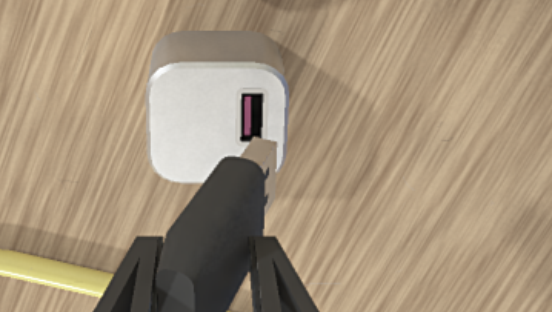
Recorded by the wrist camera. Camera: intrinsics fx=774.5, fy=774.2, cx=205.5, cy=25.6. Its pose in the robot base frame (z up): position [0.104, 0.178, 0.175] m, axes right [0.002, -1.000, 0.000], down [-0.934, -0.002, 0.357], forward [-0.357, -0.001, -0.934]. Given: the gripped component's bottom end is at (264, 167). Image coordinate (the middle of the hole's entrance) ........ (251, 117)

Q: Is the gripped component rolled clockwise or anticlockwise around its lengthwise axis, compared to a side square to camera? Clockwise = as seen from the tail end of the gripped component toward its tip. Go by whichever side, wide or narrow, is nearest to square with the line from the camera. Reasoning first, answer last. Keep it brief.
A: Across its tip, its midline runs from (252, 165) to (276, 170)
Square to the camera, that would run from (254, 160) to (275, 174)
So it's rolled about 26° anticlockwise
Answer: Anticlockwise
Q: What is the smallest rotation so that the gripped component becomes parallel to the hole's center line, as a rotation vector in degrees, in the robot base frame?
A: [22, 1, 0]
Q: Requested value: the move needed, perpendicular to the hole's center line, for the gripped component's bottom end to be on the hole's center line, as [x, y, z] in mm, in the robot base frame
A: [-8.0, 0.2, 0.0]
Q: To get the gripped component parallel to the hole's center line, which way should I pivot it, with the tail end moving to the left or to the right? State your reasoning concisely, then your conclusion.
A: Tip at (264, 167)
30 mm back along its center line: (199, 269)
If it were straight, that would be at (279, 278)
The difference has a component of 78.8 px to the left
At about 6.93 px/mm, that's 78.8 / 6.93 = 11.4 mm
Its tail end leans asin(11.4 / 30) = 22° that way, so its tip points to the right
Answer: Right
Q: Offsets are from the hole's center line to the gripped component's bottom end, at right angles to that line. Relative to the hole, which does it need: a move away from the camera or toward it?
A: away
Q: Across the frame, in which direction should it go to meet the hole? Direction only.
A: left
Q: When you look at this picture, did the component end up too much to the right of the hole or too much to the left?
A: right
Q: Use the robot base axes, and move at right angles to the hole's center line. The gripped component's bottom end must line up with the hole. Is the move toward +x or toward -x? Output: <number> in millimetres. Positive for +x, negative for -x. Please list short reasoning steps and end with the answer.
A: Move to the right ≈ -1.3 mm, along [0.13, -0.99, 0.00]
Move away from the viewer ≈ 7.9 mm, along [-0.99, -0.13, 0.00]
x: -1.3 × 0.13 + 7.9 × -0.99 = -8.0 mm
Answer: -8.0
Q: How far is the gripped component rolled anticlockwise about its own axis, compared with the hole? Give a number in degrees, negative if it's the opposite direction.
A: 0
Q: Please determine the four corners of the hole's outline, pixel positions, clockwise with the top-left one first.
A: (241, 92), (263, 92), (262, 142), (240, 142)
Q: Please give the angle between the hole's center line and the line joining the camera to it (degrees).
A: 28°
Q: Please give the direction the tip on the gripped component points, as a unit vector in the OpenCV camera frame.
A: [0.38, -0.34, 0.86]
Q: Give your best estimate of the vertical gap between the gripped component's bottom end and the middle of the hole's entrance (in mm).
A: 34.4 mm
